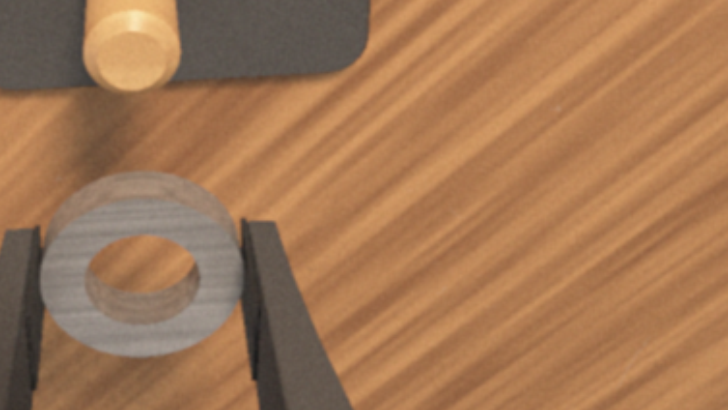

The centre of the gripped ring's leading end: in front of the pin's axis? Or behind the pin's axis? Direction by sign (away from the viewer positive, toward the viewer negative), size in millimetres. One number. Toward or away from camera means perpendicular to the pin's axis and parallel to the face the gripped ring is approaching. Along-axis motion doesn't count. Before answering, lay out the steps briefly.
Leading end at (141,250), pin at (132,60)
Gap along the axis ≈ 6.0 mm
Pushed straight on, it lands at (140,223)
Its miss has a component of 162.4 px away from the viewer
Scale that way ≈ 5.86 px/mm
Offset = 162.4 / 5.86 = 27.7 mm
So: 27.7
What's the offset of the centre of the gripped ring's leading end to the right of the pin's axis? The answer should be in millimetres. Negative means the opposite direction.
0.8
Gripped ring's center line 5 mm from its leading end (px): (142,273)
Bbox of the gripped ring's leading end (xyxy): [43, 170, 238, 323]
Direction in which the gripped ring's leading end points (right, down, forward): [-0.05, -0.46, 0.89]
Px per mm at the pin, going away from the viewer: 6.4
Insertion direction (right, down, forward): [-0.05, -0.46, 0.89]
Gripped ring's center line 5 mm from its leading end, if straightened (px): (142,273)
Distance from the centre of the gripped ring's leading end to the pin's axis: 27.7 mm
